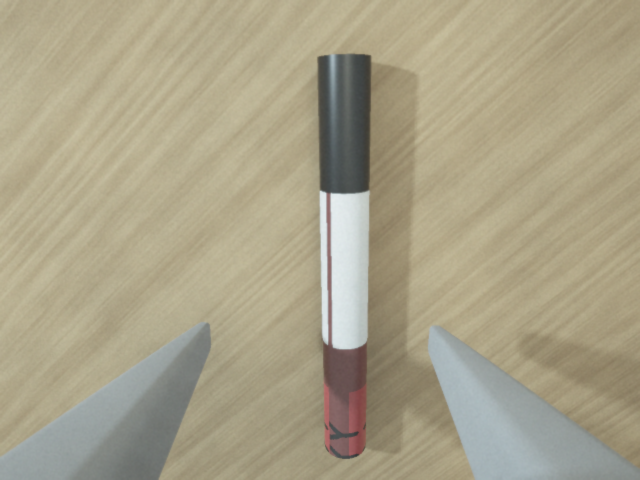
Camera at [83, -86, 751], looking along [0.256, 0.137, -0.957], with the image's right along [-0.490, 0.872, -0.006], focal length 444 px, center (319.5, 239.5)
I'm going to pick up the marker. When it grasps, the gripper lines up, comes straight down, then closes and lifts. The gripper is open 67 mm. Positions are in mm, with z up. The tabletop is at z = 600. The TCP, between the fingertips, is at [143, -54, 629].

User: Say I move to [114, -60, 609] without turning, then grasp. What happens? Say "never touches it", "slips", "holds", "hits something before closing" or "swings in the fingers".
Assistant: holds

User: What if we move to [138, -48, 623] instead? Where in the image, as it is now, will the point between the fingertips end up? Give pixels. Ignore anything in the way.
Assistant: [343, 325]

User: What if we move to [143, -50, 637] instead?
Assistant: [331, 356]

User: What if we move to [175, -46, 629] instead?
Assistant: [291, 423]

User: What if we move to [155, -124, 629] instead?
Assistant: [89, 264]
